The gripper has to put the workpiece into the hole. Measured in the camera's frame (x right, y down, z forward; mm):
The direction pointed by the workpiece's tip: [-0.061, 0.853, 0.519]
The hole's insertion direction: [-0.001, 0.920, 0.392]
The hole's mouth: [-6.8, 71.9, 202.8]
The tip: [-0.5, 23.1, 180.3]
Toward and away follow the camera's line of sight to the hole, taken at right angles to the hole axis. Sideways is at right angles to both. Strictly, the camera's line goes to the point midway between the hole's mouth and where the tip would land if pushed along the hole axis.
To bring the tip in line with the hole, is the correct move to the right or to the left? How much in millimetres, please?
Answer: left, 6 mm
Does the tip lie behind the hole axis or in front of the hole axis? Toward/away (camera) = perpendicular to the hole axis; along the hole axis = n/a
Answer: in front
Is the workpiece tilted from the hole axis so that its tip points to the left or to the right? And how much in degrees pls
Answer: left, 3°
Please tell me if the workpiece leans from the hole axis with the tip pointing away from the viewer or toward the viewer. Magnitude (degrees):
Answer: away, 8°
